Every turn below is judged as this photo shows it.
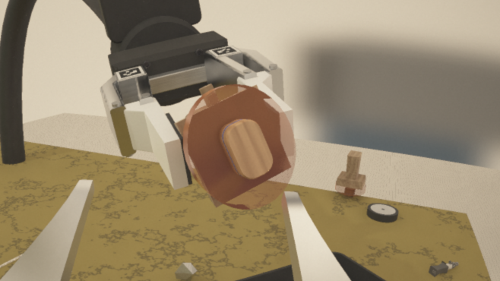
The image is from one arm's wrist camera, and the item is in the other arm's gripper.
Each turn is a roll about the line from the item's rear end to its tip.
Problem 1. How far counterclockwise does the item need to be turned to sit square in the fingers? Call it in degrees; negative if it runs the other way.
-11
